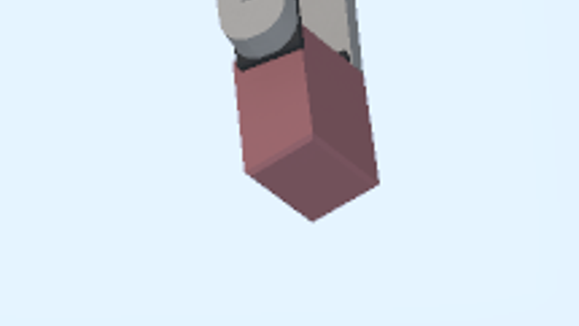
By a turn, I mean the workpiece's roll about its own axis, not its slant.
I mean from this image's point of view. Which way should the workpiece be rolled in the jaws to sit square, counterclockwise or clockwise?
clockwise
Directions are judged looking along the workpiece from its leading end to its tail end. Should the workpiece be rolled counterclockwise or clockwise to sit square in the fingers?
clockwise
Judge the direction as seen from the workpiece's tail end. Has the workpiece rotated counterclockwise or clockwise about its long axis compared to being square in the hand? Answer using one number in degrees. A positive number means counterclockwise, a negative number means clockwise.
-13.5
